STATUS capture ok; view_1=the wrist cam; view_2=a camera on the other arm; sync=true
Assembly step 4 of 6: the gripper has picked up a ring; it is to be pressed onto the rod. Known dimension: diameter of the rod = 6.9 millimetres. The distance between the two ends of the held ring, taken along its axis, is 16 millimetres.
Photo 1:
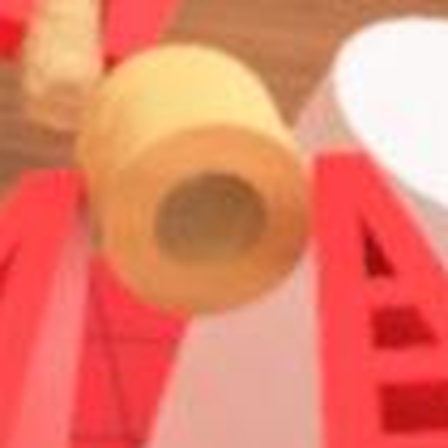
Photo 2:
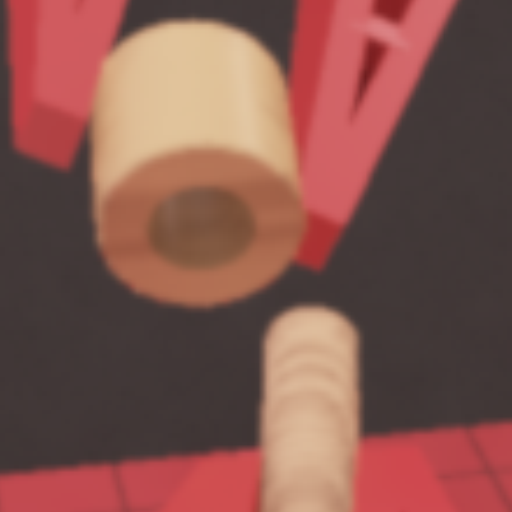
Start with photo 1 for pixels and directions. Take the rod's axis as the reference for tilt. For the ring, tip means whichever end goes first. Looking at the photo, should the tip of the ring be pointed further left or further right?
It should be pointed further right.

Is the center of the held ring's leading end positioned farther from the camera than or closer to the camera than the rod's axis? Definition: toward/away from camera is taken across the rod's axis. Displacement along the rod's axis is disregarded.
closer

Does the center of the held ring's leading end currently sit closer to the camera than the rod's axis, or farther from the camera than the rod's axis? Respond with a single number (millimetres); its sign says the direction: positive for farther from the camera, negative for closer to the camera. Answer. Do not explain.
-0.7

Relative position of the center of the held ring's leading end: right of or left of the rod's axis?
right

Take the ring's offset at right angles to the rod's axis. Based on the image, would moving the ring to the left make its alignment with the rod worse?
No
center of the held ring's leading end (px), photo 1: (175, 137)
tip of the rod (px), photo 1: (62, 106)
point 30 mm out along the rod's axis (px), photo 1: (59, 281)
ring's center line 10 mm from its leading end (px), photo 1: (197, 190)
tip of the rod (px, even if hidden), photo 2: (311, 334)
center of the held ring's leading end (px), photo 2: (201, 229)
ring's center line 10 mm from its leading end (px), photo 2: (193, 148)
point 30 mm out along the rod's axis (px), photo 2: (314, 108)
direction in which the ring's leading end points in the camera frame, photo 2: [0.11, 0.78, -0.62]
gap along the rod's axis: 8.3 mm
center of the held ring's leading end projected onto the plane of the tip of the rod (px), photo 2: (196, 297)
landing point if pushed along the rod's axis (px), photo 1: (171, 95)

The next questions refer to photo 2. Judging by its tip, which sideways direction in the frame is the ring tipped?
Right
